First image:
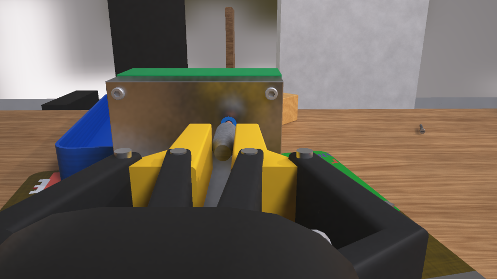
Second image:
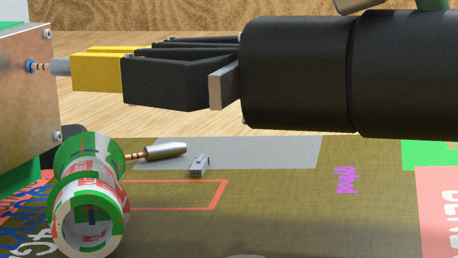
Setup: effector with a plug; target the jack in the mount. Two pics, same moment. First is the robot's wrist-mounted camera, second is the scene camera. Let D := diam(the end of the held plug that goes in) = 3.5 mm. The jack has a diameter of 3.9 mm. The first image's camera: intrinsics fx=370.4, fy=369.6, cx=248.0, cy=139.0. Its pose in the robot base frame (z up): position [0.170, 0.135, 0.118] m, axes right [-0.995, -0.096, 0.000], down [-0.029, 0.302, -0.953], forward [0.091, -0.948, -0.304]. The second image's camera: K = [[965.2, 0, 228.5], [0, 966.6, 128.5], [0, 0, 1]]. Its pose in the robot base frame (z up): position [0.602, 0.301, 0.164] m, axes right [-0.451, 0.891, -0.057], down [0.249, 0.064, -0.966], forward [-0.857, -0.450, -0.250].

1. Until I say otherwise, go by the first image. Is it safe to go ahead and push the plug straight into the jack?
Yes. It's lined up and straight, so guide it straight in.

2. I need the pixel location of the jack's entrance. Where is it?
(228, 124)

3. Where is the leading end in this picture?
(228, 124)

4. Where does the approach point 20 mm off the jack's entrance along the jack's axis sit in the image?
(226, 136)

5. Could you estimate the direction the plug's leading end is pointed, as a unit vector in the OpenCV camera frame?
[0.00, -0.31, 0.95]

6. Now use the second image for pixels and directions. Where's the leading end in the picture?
(31, 66)

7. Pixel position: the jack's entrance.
(31, 66)

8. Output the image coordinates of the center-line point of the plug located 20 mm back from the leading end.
(63, 67)

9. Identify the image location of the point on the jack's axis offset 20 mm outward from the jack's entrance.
(63, 67)

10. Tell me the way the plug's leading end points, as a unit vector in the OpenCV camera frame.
[-0.93, -0.04, 0.37]

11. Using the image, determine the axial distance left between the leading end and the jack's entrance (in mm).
0.2 mm

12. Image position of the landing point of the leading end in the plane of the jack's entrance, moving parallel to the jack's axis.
(31, 66)

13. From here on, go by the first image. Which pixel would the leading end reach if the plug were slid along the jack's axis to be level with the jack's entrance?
(228, 124)
